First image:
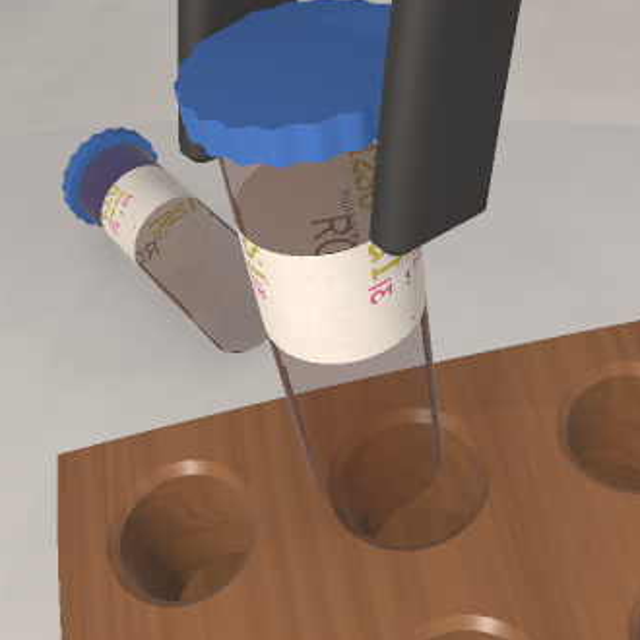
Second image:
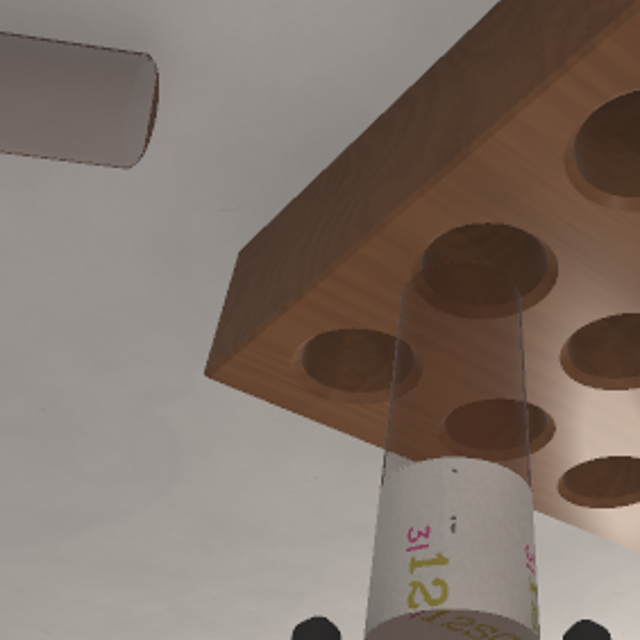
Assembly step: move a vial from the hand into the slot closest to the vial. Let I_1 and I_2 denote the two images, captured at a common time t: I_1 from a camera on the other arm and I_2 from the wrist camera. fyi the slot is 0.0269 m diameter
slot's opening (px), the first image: [408, 476]
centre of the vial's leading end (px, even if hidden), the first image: [376, 459]
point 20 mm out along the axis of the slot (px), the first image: [396, 416]
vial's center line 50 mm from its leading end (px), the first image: [335, 257]
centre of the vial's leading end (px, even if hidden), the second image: [461, 299]
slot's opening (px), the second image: [485, 273]
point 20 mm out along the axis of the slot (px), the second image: [488, 358]
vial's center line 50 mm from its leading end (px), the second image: [454, 558]
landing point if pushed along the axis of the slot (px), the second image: [460, 281]
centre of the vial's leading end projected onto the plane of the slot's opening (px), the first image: [380, 472]
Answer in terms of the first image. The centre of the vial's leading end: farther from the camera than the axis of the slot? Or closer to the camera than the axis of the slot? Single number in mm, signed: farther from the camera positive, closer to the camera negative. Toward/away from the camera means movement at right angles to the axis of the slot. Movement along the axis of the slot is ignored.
2.3
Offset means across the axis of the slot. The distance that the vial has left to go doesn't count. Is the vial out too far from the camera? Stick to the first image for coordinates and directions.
Yes
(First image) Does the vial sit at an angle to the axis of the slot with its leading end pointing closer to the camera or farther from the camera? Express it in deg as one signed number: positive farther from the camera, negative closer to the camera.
-3.2
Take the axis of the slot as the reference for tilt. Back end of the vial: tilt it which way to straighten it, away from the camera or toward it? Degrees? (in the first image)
Toward the camera, 3.2°
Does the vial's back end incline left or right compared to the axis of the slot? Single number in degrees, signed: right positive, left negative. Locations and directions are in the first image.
1.2
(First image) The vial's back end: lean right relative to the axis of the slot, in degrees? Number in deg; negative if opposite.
1.2
